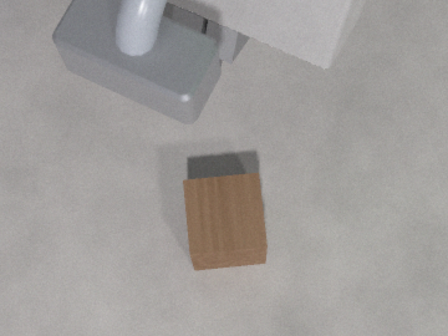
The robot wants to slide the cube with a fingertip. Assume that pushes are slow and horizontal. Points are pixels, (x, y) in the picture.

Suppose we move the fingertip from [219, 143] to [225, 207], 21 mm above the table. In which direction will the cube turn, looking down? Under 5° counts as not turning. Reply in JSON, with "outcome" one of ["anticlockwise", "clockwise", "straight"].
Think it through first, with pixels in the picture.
In the picture, it goes mostly down.
The center of mass is at [225, 223].
The push's line passes through the center of mass.
Pushing down, through the center of mass, slides it with almost no turn.
Answer: {"outcome": "straight"}
